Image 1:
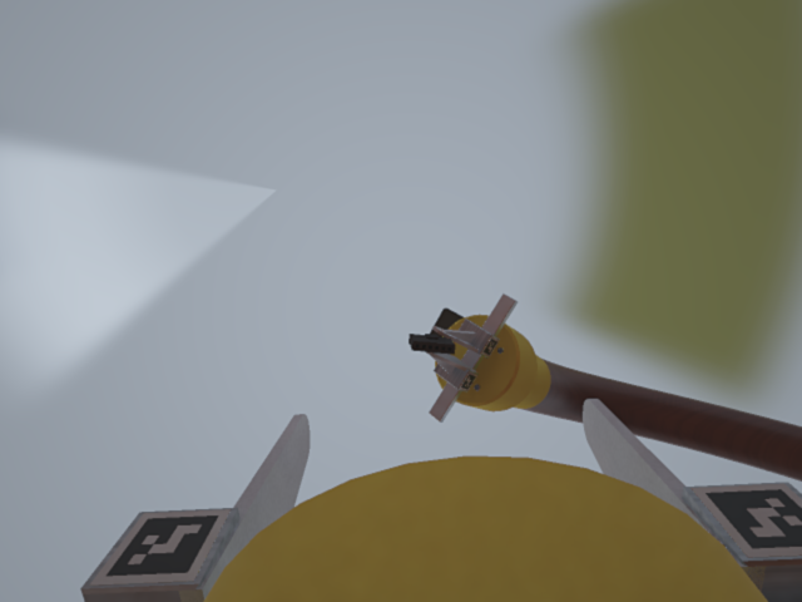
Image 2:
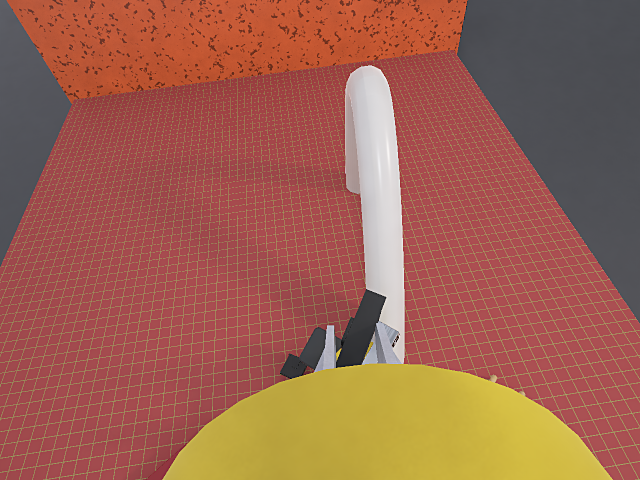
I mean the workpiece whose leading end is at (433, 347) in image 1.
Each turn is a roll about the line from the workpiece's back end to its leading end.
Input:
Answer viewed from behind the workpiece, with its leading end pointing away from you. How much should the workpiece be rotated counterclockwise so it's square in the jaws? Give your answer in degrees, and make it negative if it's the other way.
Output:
26

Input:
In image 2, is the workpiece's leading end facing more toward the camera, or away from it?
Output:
away
